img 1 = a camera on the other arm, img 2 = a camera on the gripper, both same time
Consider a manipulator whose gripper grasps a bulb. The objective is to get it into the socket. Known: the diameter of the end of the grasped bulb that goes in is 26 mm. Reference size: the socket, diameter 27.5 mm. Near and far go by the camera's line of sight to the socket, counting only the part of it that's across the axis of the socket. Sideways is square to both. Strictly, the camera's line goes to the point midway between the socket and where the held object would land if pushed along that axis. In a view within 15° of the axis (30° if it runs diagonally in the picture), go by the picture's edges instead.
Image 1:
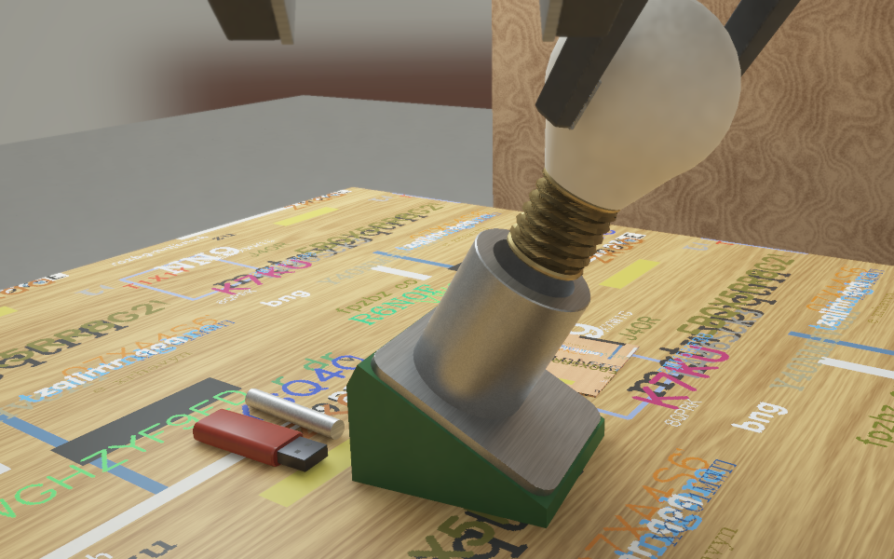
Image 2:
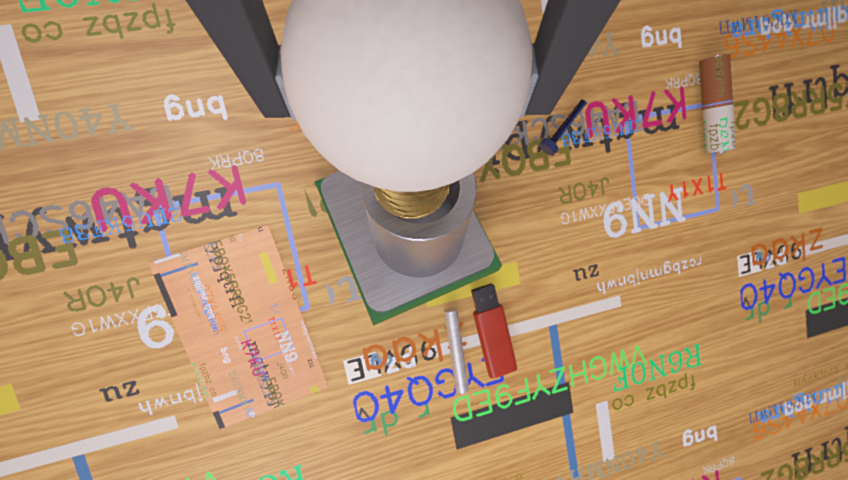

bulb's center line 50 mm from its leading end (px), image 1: (627, 110)
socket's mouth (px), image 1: (534, 267)
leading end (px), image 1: (543, 256)
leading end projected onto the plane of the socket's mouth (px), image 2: (411, 189)
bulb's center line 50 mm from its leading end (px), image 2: (408, 90)
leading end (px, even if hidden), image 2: (411, 184)
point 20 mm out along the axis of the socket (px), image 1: (567, 214)
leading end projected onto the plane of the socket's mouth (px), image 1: (538, 265)
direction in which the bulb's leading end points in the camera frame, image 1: [-0.41, 0.79, 0.46]
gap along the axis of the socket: 3 mm
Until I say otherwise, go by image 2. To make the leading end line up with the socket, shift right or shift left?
right
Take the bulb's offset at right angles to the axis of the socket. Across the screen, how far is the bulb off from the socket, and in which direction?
3 mm to the left
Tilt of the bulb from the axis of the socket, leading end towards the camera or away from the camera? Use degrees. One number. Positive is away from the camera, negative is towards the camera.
2
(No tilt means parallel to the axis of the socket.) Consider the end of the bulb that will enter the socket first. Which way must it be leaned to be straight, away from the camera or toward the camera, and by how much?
Toward the camera, 2°
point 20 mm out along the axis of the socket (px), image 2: (420, 156)
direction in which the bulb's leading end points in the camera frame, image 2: [-0.01, 0.32, 0.95]
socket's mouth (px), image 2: (419, 186)
